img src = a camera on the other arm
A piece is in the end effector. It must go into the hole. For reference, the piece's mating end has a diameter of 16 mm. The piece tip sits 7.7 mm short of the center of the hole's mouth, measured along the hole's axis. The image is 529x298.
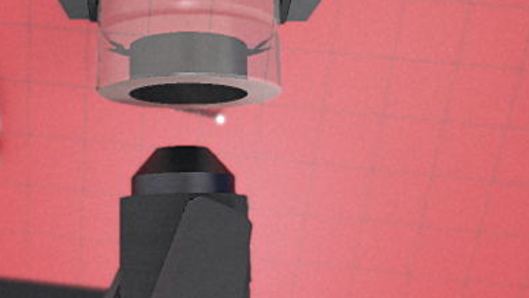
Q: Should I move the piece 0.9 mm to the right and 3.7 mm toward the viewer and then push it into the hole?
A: Yes. It's already straight, so go ahead.
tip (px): (182, 148)
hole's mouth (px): (188, 94)
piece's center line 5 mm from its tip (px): (182, 181)
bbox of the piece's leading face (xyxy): [155, 144, 208, 151]
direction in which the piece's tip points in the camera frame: [-0.01, -0.97, 0.24]
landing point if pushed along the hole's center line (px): (182, 99)
